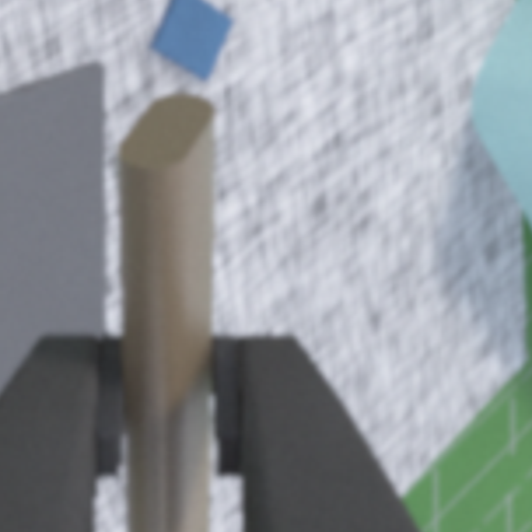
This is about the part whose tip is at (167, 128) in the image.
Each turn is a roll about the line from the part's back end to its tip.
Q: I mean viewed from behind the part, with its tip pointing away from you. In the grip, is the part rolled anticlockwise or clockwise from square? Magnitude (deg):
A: 19 deg anticlockwise
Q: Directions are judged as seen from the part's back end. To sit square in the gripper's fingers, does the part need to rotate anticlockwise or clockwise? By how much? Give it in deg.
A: 19 deg clockwise
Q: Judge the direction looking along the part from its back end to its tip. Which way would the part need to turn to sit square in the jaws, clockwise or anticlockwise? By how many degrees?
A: 19 deg clockwise
